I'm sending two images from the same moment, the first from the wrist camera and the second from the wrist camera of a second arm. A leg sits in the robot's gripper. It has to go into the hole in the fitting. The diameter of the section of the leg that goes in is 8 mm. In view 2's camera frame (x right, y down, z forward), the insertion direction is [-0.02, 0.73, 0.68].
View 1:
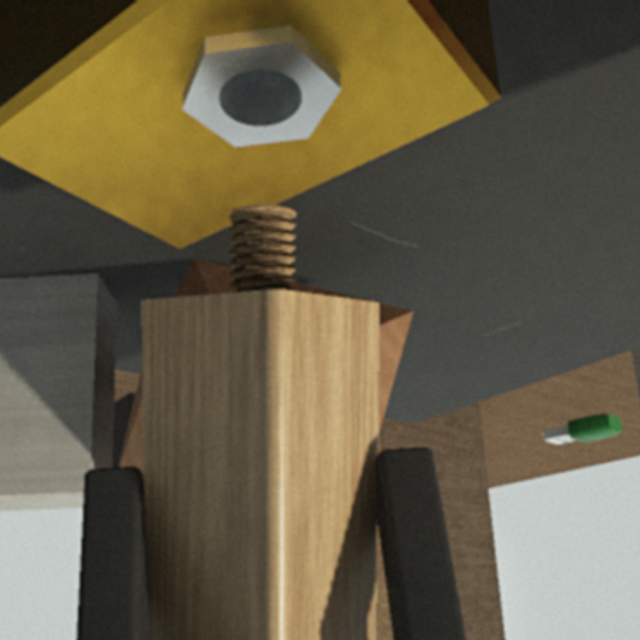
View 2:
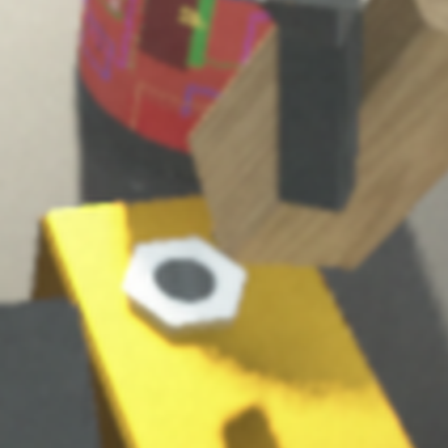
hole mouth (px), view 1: (260, 99)
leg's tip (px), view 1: (262, 211)
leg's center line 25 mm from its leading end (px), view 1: (262, 427)
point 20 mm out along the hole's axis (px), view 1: (265, 260)
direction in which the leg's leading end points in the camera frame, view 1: [0.00, -1.00, -0.06]
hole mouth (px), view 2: (184, 279)
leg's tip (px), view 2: (236, 241)
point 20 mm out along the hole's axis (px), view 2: (206, 176)
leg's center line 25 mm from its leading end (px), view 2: (328, 135)
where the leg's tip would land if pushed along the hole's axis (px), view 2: (224, 295)
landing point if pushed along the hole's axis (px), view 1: (260, 133)

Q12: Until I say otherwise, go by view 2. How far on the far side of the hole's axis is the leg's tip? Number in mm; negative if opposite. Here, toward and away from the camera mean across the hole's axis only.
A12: -1

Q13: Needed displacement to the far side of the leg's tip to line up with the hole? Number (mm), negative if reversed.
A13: 1

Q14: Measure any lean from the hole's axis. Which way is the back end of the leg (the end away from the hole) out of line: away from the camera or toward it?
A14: Toward it

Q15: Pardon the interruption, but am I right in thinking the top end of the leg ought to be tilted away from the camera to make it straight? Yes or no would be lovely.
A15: Yes

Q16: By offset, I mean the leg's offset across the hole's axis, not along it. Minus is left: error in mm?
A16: 6 mm

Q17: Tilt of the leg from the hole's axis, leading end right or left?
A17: left

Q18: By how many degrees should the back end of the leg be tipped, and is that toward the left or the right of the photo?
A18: 19.0°, toward the left.

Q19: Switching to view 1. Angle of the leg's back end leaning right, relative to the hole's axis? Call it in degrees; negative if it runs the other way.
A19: -1.7
